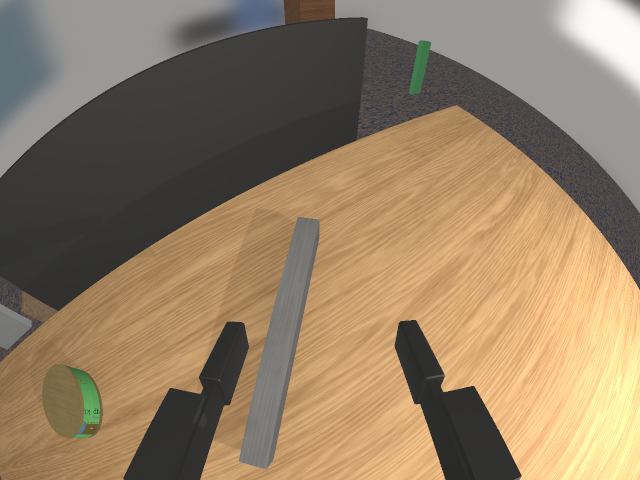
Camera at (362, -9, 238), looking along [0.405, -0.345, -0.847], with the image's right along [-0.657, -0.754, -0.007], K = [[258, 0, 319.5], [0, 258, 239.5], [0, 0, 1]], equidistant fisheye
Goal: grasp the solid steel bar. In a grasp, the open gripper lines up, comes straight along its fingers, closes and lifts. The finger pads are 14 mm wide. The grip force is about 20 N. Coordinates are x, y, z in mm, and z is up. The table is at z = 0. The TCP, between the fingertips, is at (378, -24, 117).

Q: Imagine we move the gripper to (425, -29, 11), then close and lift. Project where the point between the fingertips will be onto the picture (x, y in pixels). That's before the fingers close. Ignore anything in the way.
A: (292, 316)

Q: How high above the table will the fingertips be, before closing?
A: 11 mm

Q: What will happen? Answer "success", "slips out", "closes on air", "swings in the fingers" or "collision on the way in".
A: success
